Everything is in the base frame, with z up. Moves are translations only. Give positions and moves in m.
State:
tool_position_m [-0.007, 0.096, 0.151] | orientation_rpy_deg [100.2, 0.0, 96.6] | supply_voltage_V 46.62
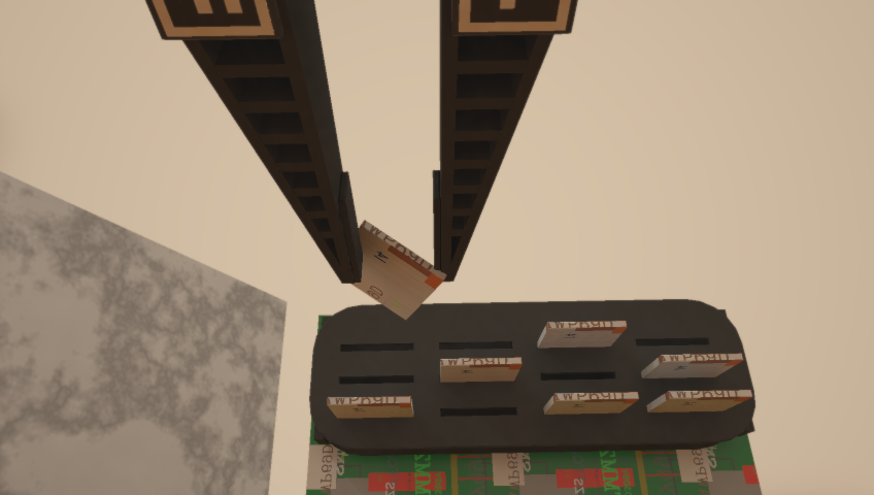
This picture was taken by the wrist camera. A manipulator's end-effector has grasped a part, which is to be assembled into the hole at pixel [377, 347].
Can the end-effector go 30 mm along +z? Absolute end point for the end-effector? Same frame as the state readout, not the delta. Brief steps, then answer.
Now at [-0.007, 0.096, 0.151]
Move by [0.000, 0.000, 0.030]
x: -0.007 + 0.000 = -0.007
y: 0.096 + 0.000 = 0.096
z: 0.151 + 0.030 = 0.181
Answer: [-0.007, 0.096, 0.181]
